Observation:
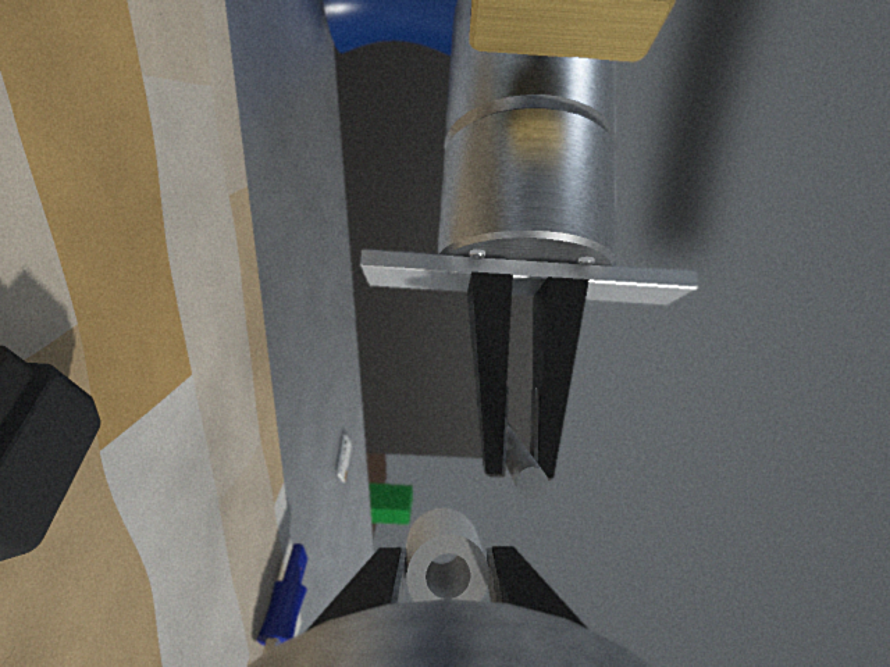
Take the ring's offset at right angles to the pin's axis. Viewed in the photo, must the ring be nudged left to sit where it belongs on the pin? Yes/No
No
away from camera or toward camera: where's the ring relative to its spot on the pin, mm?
away from camera, 5.5 mm
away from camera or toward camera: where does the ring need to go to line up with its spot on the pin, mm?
toward camera, 5.5 mm
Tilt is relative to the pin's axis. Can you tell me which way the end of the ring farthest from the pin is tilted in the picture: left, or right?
Right
